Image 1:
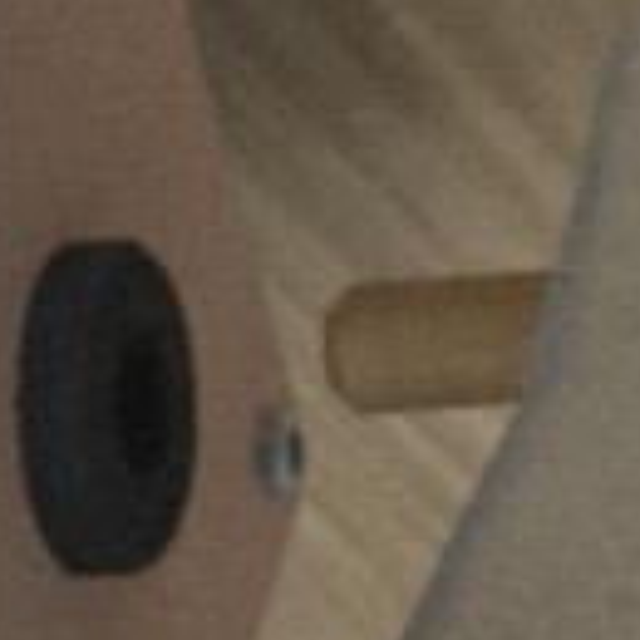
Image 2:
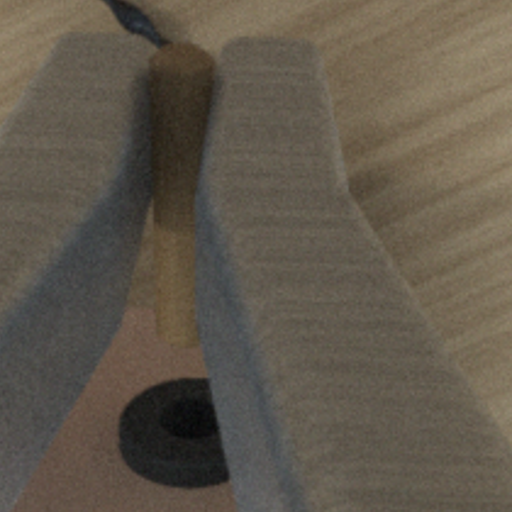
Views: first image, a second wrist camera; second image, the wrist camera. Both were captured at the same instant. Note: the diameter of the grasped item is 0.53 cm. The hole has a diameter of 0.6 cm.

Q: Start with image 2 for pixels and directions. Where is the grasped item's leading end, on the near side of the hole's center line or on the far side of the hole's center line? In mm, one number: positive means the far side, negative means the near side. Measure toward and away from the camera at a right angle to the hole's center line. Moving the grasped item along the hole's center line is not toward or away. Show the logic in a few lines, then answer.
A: Image 2: leading end at (186,337), hole at (192,418)
Image 1: leading end at (335,351), hole at (143,404)
Let g be the gap along the axis, d the offset away from image 2's camera, and s the offset to the right in image 2
s ≈ -0.5 mm
In image 2 it looks 7.2 mm out along the axis: 0.8 g + 0.6 d = 7.2
In image 1 it looks -1.6 mm across the axis (down is positive): -0.68 d + 0.74 s = -1.6
Solving: g = 7.6 mm, d = 1.8 mm
Answer: 1.8

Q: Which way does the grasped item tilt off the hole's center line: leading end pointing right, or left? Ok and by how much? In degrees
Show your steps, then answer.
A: Leading end at (186,337)
20 mm back along its center line: (182,138)
If it were straight, that would be at (184,138)
The difference has a component of 1.9 px left
At about 11.88 px/mm, that's 1.9 / 11.88 = 0.2 mm
Its rear end leans asin(0.2 / 20) = 1° that way, so its leading end points right
Answer: right, 1°

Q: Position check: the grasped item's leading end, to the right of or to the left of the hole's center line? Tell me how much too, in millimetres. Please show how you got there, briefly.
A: Leading end at (186,337), hole at (192,418)
Gap along the axis ≈ 7.6 mm
Pushed straight in, it lands at (186,406)
Its miss has a component of 5.5 px left
Scale that way ≈ 10.91 px/mm
Offset = 5.5 / 10.91 = 0.5 mm
Answer: left, 0.5 mm
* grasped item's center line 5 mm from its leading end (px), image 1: (457,341)
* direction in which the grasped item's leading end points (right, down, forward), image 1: [-1.00, 0.08, 0.05]
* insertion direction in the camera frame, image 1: [-1.00, 0.07, 0.05]
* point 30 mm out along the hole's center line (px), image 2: (190,122)
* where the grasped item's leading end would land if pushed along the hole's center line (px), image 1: (151,363)
